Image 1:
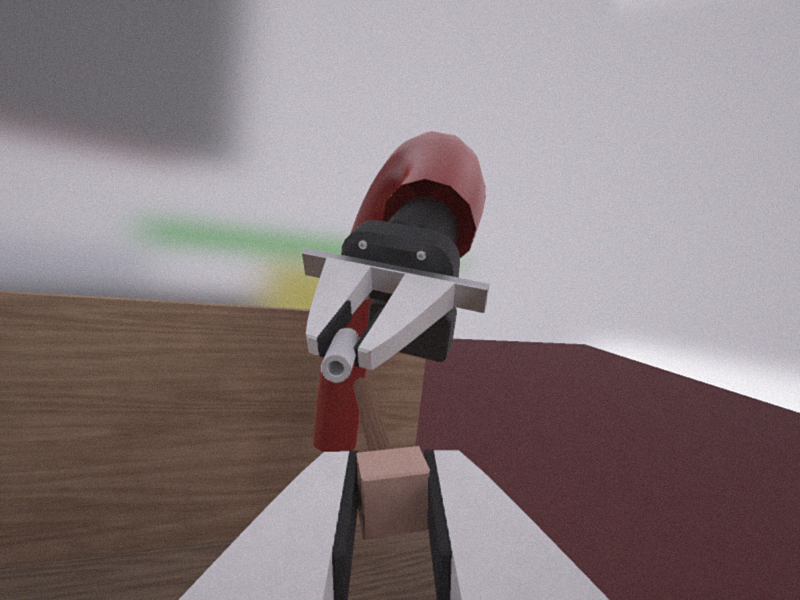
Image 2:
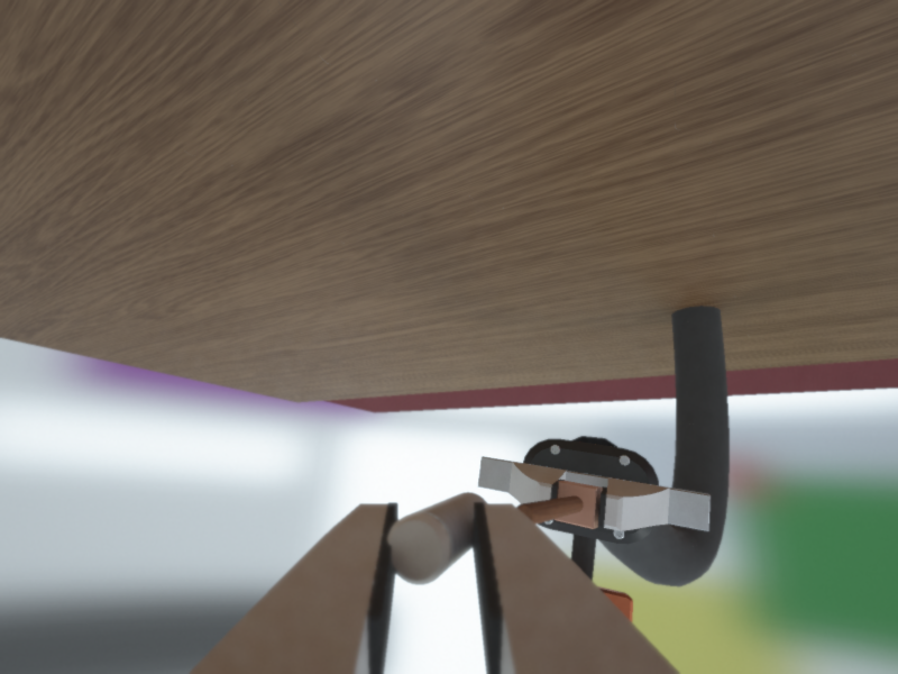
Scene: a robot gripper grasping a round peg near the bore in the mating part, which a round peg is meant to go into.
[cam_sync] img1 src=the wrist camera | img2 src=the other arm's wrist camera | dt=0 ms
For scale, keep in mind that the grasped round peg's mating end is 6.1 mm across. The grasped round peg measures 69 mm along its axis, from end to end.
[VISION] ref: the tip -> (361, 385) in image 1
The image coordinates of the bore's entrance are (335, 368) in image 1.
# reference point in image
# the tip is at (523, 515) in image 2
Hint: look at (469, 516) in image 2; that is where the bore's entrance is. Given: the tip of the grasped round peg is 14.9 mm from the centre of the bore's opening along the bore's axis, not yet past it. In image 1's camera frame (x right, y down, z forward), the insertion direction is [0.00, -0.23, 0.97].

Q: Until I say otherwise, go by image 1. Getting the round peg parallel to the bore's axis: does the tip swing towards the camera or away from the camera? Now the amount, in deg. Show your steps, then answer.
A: Tip at (361, 385)
50 mm back along its center line: (382, 458)
If it were straight, that would be at (344, 467)
The difference has a component of 16.6 px towards the camera
At about 3.51 px/mm, that's 16.6 / 3.51 = 4.7 mm
Its back end leans asin(4.7 / 50) = 5° that way, so its tip points away from the camera
Final answer: towards, 5°

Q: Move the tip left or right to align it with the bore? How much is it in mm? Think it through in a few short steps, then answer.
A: Tip at (361, 385), bore at (335, 368)
Gap along the axis ≈ 14.9 mm
Pushed straight in, it lands at (364, 369)
Its miss has a component of 27.8 px right
Scale that way ≈ 2.5 px/mm
Offset = 27.8 / 2.5 = 11.1 mm
Final answer: left, 11.1 mm

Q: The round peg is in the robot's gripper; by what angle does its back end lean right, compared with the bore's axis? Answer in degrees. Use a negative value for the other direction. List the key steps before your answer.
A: Tip at (361, 385)
50 mm back along its center line: (382, 458)
If it were straight, that would be at (344, 467)
The difference has a component of 34.3 px right
At about 3.92 px/mm, that's 34.3 / 3.92 = 8.8 mm
Its back end leans asin(8.8 / 50) = 10° that way, so its tip points left
Final answer: 10
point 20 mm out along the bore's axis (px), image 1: (327, 390)
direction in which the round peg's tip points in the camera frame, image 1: [-0.20, -0.18, 0.96]
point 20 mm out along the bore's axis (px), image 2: (486, 505)
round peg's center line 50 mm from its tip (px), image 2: (569, 505)
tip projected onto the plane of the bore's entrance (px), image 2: (514, 524)

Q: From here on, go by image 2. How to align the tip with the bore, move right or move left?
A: left
